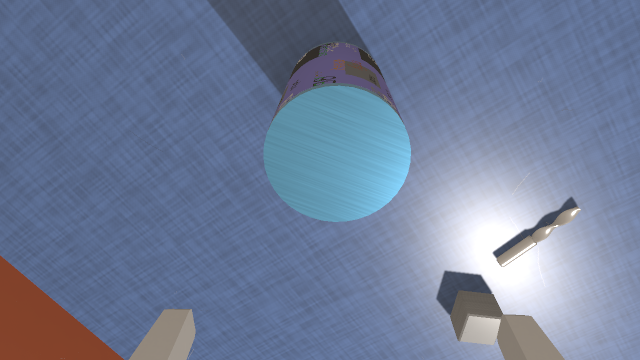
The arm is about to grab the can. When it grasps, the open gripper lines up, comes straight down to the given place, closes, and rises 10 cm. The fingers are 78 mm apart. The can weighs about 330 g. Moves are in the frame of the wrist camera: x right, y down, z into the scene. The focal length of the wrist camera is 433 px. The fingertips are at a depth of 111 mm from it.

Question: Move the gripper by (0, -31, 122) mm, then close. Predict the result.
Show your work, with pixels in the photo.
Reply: Open fingertips: (259, 189) and (405, 190)
Their height above the table: 94 mm
Way in: clear.
The fingers overlap it by 28 mm from their tips.
They meet a corner or a slope.
That's too steep for friction to hold.
Answer: It slips out as the fingers close.

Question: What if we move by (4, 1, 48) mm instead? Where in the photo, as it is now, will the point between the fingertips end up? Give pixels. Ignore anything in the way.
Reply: (347, 281)

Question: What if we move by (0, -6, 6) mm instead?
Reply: (343, 292)

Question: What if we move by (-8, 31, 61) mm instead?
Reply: (316, 350)

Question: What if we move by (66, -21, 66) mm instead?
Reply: (497, 218)

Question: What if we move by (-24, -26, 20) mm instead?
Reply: (262, 215)

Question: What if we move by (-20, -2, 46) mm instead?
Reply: (281, 275)
